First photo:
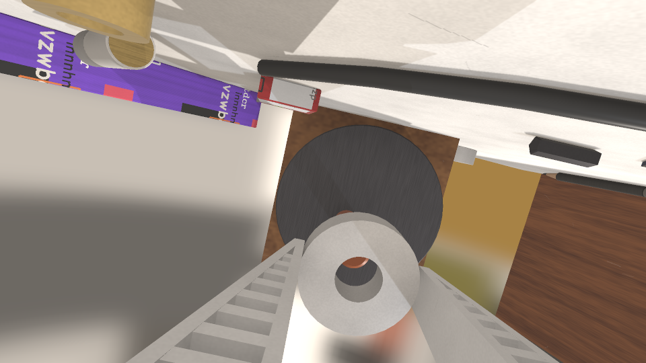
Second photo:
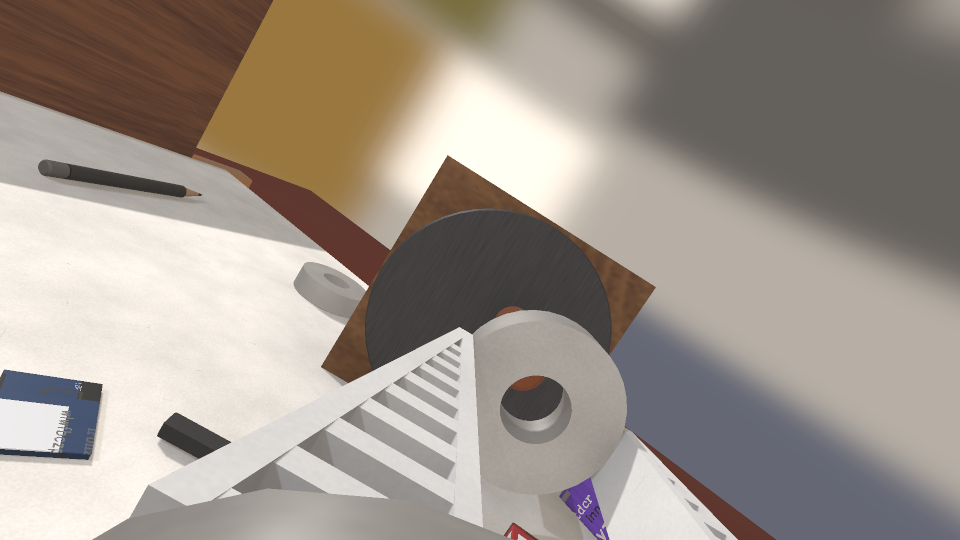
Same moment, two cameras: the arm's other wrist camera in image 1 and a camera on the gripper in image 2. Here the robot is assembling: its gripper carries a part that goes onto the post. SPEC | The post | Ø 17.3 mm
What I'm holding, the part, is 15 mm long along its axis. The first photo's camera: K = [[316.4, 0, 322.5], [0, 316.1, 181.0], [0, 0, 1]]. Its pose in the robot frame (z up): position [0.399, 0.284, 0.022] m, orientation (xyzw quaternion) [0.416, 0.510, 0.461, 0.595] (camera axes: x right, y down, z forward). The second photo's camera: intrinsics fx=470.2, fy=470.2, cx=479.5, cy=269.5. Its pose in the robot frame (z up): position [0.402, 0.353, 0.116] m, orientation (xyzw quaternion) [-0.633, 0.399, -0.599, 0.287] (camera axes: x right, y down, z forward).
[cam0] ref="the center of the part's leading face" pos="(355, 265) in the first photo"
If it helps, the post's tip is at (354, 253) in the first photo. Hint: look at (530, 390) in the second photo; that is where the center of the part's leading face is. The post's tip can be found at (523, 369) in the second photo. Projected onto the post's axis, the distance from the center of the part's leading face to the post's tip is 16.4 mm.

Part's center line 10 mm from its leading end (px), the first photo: (357, 274)
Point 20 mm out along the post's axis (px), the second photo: (529, 391)
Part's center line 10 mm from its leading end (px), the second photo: (533, 403)
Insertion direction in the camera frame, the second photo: [0.01, -0.14, 0.99]
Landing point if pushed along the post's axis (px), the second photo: (525, 371)
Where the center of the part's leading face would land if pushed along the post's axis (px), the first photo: (352, 252)
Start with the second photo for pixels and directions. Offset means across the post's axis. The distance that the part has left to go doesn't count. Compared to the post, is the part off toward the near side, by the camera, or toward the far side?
Toward the far side, 1.0 mm.
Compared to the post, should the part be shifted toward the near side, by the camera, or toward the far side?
Toward the near side, 1.0 mm.
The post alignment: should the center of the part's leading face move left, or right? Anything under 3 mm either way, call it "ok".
ok
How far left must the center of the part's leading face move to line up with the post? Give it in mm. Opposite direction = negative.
0.5
